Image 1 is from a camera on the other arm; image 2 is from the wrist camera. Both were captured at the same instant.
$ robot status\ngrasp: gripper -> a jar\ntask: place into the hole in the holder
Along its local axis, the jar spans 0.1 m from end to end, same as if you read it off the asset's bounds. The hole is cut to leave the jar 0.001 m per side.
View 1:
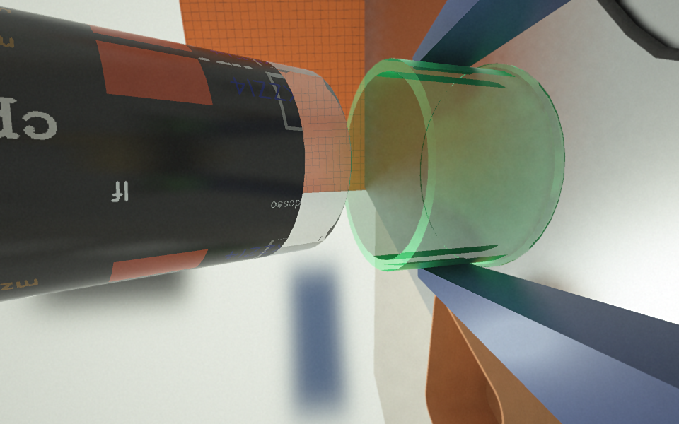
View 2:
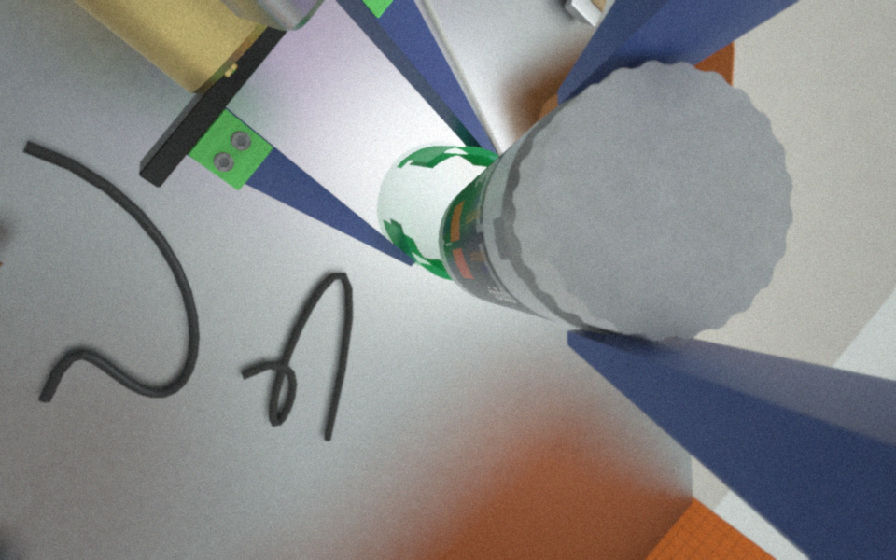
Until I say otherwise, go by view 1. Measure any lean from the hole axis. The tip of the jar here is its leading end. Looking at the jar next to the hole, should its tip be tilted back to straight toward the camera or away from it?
Its tip should be tilted back toward the camera.
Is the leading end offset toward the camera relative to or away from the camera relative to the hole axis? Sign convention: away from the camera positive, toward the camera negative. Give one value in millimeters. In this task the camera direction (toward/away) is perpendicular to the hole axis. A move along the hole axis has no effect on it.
7
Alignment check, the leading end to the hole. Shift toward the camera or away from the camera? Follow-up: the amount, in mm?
7 mm toward
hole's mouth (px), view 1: (377, 168)
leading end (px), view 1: (299, 162)
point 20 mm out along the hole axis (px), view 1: (298, 168)
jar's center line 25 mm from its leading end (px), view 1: (198, 161)
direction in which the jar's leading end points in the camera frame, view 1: [0.77, -0.08, 0.64]
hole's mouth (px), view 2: (467, 216)
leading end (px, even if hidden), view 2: (498, 240)
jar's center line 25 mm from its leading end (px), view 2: (519, 235)
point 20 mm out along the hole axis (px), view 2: (492, 224)
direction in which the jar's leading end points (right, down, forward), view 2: [-0.15, -0.02, 0.99]
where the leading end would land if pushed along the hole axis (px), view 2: (476, 231)
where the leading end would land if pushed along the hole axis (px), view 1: (366, 162)
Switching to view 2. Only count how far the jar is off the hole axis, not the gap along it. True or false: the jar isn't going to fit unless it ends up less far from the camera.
True
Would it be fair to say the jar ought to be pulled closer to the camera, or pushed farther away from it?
pulled
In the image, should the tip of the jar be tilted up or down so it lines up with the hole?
up
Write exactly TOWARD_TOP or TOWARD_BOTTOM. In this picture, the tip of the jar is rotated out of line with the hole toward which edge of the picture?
TOWARD_BOTTOM
